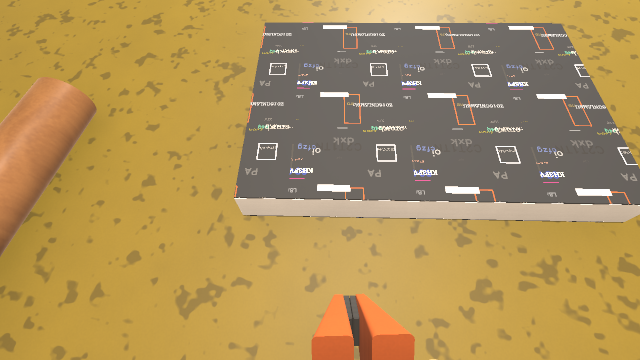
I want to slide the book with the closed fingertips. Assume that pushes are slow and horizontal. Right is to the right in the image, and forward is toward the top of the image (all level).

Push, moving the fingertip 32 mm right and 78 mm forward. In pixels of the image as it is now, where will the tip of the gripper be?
[404, 148]

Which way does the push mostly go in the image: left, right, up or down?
up

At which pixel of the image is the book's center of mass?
[419, 109]

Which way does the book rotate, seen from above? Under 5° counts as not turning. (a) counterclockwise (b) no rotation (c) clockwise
b
